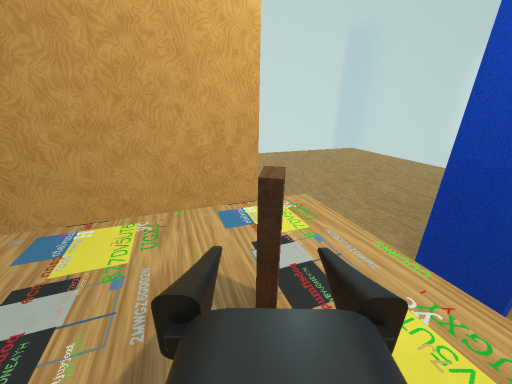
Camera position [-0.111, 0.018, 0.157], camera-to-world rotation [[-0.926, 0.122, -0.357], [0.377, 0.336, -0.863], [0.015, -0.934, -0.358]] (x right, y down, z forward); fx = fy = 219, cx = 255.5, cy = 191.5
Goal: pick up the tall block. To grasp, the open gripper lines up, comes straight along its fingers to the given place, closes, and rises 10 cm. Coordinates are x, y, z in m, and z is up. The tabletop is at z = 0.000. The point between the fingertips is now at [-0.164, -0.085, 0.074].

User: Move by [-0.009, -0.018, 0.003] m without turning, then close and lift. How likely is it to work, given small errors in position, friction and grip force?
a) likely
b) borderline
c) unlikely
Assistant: a

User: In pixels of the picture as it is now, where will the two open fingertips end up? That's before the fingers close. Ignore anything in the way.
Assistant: [228, 228] and [312, 229]

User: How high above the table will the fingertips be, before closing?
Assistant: 0.077 m
